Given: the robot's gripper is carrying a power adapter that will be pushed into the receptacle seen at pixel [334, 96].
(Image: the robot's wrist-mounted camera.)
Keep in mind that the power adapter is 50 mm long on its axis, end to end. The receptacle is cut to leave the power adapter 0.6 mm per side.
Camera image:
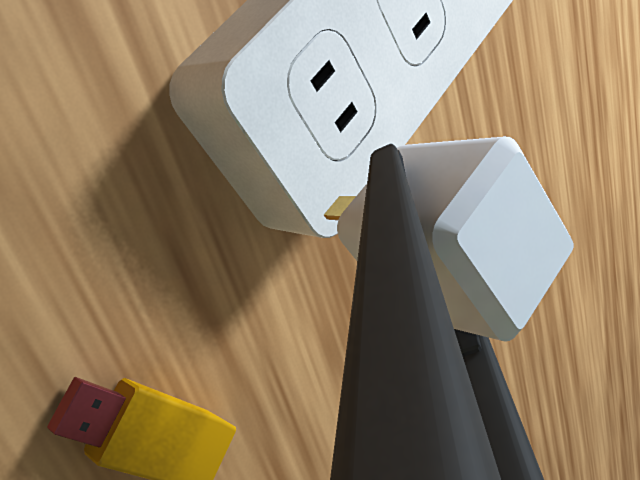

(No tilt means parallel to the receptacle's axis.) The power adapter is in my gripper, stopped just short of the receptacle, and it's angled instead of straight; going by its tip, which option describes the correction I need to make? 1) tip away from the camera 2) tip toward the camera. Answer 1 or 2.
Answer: 2
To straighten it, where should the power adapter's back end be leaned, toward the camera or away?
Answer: It should be leaned away from the camera.
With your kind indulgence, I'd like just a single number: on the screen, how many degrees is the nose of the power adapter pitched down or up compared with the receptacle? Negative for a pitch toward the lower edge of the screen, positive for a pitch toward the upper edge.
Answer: -3.8°
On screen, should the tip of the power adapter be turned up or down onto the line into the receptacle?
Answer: up
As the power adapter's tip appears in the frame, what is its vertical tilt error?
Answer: Tip tilted down
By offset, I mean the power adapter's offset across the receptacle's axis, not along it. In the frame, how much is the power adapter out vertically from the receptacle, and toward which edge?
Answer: 30.9 mm, toward the bottom edge
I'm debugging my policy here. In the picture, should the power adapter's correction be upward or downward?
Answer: Upward
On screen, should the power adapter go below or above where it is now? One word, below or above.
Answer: above
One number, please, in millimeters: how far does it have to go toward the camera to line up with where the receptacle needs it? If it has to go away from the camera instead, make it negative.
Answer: -4.6 mm
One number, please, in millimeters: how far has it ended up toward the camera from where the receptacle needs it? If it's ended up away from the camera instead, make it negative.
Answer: +4.6 mm
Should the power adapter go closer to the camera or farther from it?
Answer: Farther
